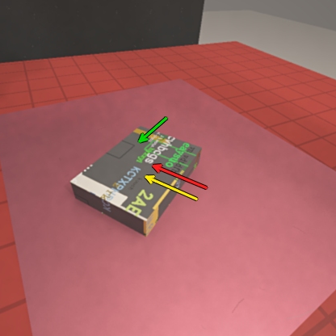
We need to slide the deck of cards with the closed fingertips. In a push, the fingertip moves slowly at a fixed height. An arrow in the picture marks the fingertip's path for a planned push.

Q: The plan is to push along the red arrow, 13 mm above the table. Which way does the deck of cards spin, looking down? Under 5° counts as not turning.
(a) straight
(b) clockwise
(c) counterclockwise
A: c
